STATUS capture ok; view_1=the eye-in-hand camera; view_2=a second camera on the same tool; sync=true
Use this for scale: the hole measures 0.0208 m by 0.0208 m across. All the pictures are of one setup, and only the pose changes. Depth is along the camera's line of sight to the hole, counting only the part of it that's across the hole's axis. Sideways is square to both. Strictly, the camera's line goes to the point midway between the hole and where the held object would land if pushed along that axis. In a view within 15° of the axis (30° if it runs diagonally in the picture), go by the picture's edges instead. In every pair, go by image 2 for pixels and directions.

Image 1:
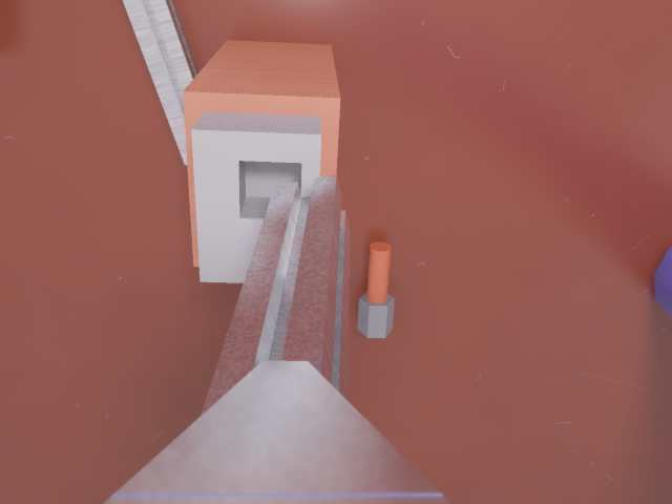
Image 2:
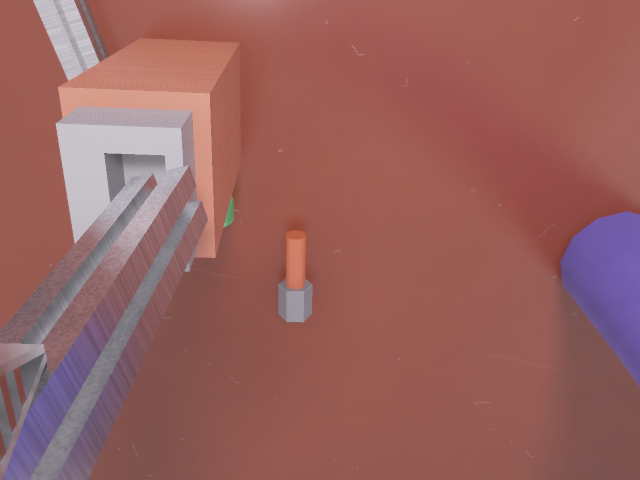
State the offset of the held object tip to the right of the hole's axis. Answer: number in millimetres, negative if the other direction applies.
12.4
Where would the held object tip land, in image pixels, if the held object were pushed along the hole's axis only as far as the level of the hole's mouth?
(178, 183)
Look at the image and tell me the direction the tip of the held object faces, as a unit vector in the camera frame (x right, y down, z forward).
[0.03, -0.46, 0.89]
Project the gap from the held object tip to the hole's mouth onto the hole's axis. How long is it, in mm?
13.8 mm

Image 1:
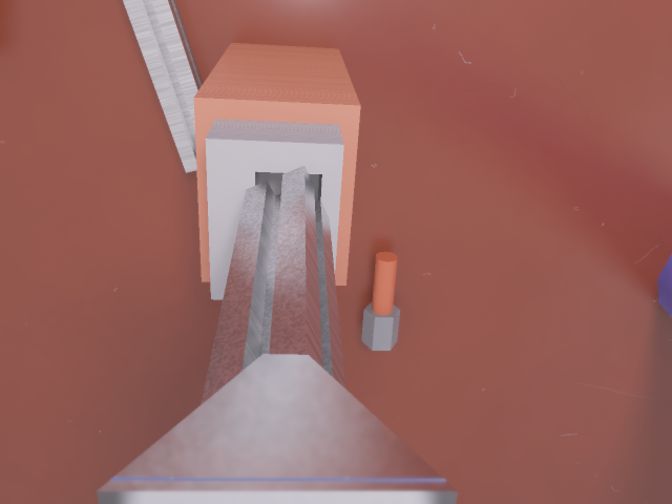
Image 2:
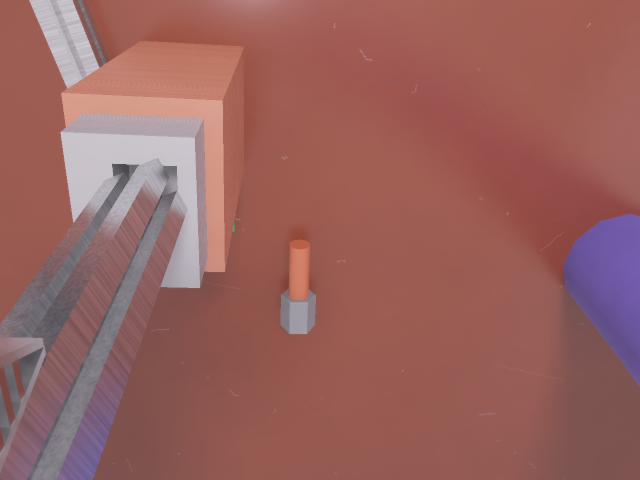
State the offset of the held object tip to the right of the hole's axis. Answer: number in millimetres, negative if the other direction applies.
0.1
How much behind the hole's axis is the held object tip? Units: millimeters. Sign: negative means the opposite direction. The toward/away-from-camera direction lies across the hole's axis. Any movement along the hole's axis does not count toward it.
-0.1
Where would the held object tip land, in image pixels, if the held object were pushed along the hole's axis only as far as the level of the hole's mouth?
(147, 194)
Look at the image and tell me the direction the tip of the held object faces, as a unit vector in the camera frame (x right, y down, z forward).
[-0.05, -0.47, 0.88]
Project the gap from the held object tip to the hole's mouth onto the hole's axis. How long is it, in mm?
0.5 mm

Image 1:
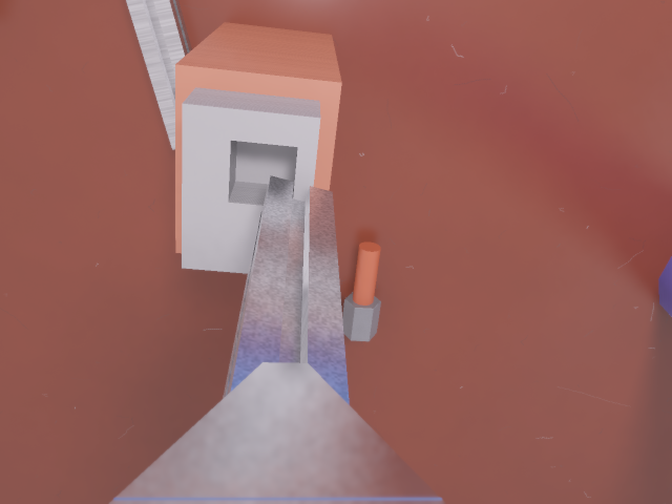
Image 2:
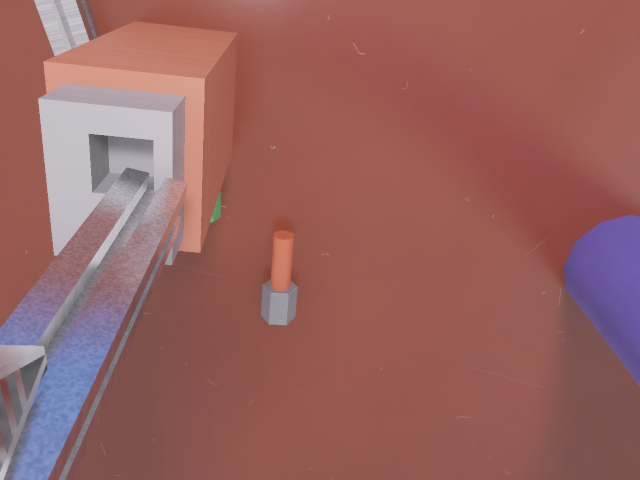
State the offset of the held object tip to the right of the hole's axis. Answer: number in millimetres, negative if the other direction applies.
9.8
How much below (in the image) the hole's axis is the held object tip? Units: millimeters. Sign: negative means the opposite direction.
10.8
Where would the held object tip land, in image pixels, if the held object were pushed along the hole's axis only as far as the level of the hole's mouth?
(155, 196)
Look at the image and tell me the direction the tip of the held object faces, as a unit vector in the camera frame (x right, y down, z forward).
[-0.03, -0.45, 0.89]
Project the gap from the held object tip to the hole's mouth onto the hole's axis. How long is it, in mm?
4.7 mm

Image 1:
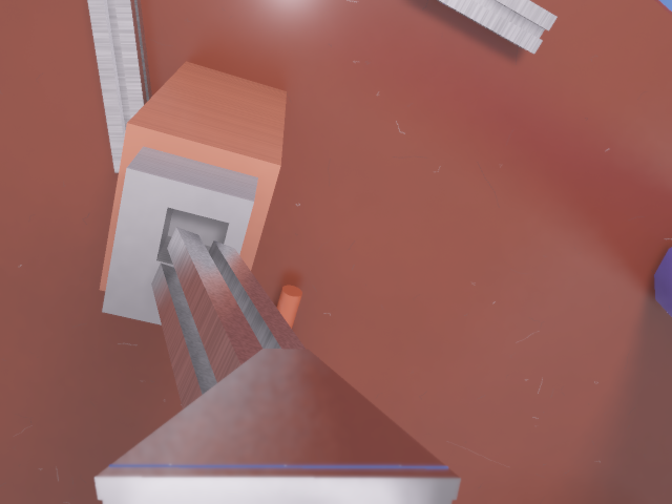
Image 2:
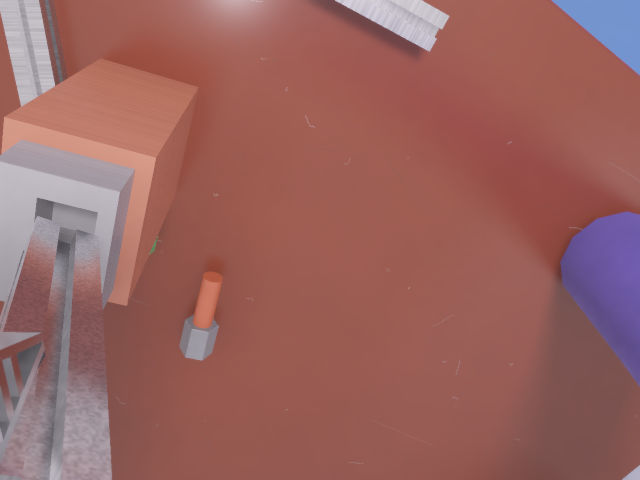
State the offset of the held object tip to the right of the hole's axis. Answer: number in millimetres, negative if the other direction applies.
2.7
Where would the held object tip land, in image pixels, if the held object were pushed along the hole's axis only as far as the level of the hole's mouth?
(72, 233)
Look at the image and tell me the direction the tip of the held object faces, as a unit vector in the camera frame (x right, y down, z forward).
[-0.35, -0.30, 0.89]
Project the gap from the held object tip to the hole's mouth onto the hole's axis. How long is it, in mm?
15.1 mm

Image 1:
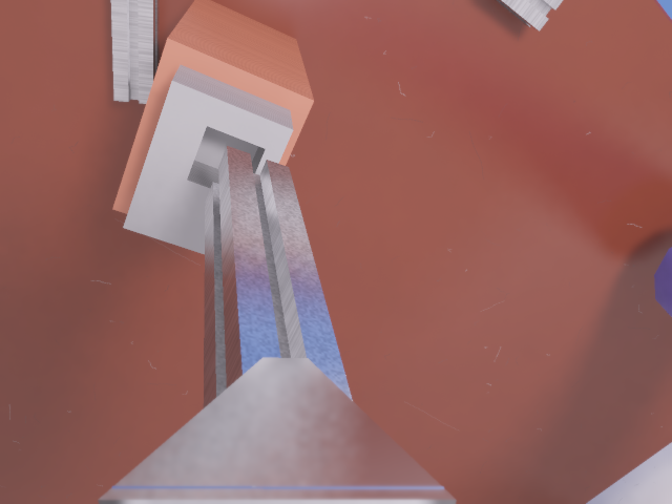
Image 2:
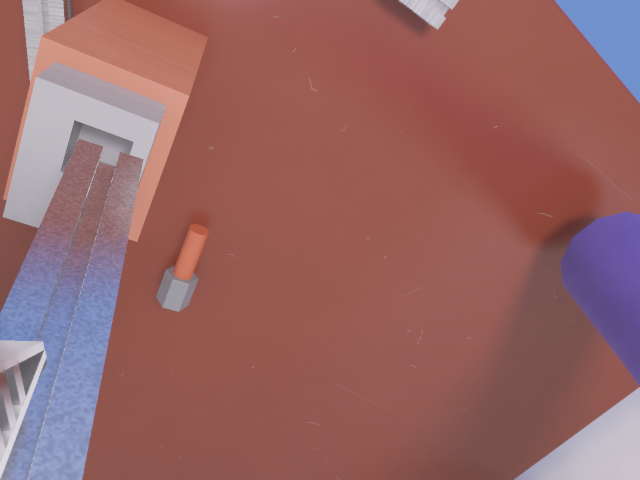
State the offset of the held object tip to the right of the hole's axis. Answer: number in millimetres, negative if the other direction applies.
5.0
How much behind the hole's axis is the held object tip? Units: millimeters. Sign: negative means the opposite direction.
-6.2
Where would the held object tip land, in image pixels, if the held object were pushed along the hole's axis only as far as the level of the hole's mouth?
(117, 150)
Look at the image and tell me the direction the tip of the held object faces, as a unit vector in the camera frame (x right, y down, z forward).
[-0.17, -0.52, 0.83]
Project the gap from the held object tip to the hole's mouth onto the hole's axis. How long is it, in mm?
23.3 mm

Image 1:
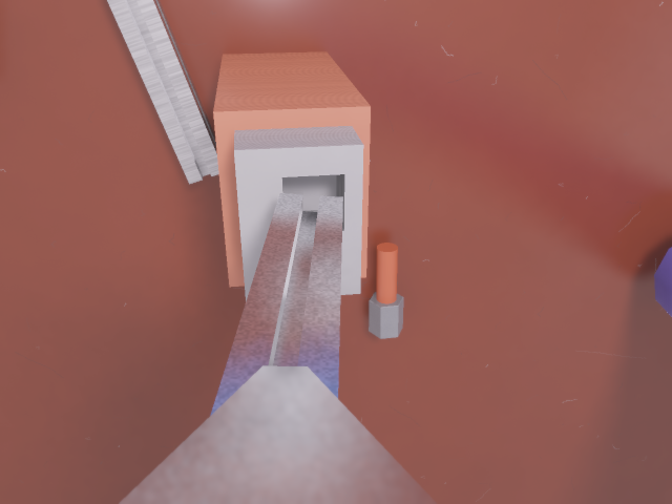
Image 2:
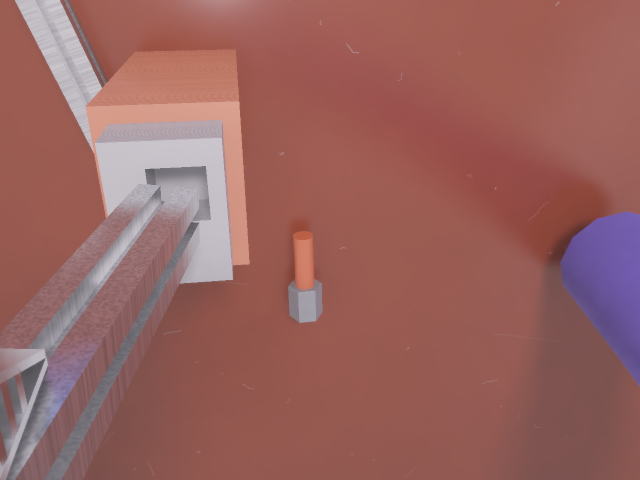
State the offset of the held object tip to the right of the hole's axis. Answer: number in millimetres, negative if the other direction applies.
-1.7
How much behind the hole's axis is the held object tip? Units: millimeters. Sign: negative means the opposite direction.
2.8
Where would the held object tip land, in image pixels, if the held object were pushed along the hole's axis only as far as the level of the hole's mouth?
(172, 201)
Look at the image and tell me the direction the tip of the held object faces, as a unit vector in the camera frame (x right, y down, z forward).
[0.02, -0.41, 0.91]
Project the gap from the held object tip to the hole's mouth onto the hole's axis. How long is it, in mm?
10.7 mm
